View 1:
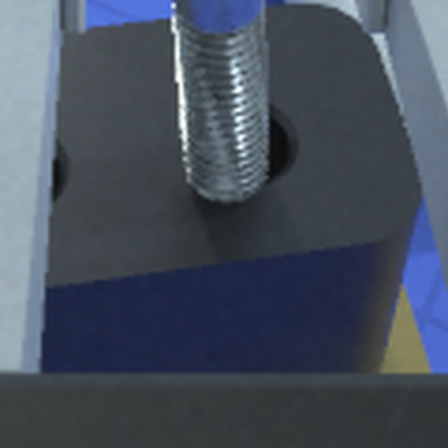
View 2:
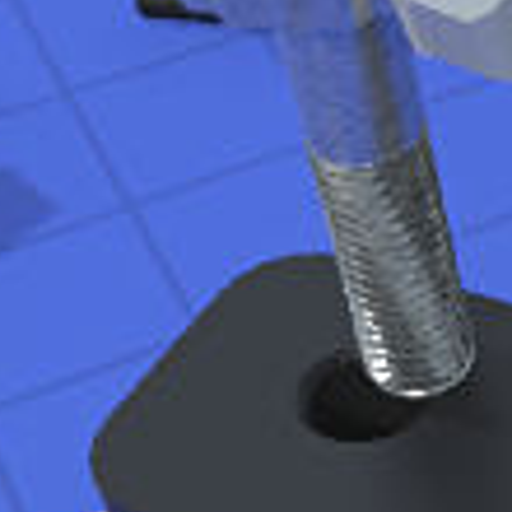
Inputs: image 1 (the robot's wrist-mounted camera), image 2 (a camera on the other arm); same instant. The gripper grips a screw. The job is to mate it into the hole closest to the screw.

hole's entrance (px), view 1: (246, 140)
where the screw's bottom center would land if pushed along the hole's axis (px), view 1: (226, 176)
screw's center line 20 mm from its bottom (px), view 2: (383, 201)
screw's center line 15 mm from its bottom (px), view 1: (222, 84)
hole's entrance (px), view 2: (365, 392)
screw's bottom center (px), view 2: (420, 358)
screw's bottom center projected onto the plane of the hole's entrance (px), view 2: (423, 370)
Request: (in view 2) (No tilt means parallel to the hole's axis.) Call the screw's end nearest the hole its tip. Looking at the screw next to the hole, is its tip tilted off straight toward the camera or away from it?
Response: Its tip is tilted off away from the camera.
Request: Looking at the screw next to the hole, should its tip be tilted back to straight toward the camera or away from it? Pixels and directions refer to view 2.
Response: Its tip should be tilted back toward the camera.
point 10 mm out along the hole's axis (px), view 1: (250, 90)
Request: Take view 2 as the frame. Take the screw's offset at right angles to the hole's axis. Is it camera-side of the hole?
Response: No.
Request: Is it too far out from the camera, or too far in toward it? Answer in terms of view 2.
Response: Too far out from the camera, 1.1 mm.
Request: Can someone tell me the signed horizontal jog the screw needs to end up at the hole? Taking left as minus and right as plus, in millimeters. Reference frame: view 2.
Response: -5.4 mm
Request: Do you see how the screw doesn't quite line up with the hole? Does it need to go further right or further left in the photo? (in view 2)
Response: It needs to go further left.
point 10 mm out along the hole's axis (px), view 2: (343, 310)
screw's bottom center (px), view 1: (226, 168)
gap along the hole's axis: 1.5 mm
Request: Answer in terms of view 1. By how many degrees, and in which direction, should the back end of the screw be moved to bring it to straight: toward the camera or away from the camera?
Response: 3°, toward the camera
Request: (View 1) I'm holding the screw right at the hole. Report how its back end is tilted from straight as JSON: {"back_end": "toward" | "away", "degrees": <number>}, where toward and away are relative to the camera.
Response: {"back_end": "away", "degrees": 3}
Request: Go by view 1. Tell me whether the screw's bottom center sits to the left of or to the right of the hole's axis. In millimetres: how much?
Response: left, 2.0 mm
